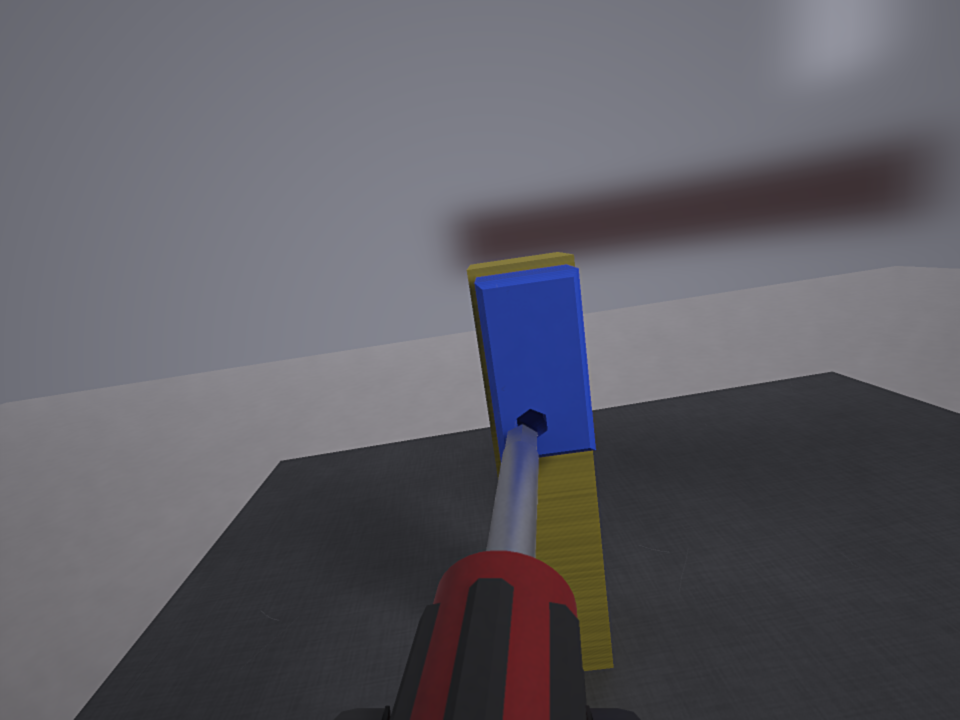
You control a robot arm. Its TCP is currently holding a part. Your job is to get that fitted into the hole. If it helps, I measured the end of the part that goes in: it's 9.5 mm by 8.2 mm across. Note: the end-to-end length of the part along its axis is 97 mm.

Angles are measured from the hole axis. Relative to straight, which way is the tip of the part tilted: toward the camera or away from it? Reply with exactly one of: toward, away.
toward
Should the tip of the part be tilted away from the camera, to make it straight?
Yes
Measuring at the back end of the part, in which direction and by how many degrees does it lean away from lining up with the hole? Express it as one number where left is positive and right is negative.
+8°
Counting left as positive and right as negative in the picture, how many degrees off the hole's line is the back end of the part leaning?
8°
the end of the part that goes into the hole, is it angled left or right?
right
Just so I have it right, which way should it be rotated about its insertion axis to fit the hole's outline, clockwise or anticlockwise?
Anticlockwise
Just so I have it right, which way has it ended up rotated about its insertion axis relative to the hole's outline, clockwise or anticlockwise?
Clockwise
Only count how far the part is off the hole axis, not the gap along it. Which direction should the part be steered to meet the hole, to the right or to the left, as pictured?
It should be steered to the right.
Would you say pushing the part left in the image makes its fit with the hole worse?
Yes
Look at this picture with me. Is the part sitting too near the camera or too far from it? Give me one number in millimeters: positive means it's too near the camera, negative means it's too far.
-2.4 mm
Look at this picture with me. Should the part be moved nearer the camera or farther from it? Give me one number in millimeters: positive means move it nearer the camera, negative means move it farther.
+2.4 mm
